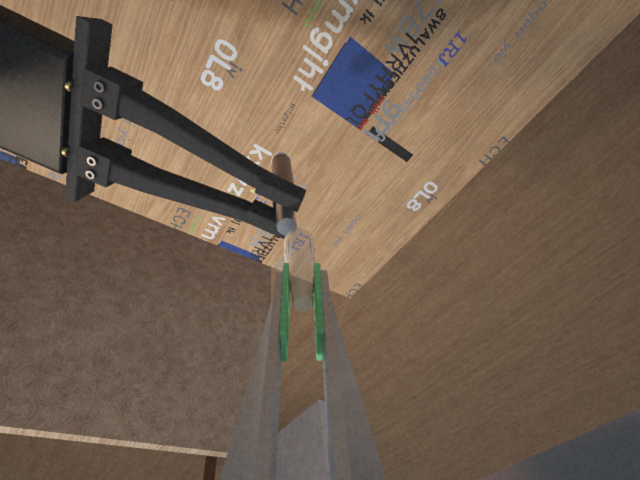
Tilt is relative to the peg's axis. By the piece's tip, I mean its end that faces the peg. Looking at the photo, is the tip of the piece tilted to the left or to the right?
To the right.
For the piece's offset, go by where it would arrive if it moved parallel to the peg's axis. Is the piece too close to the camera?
No.
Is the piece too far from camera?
Yes
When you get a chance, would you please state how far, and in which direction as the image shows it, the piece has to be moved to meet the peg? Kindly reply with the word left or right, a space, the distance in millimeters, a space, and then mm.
left 5.4 mm
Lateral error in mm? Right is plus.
5.4 mm
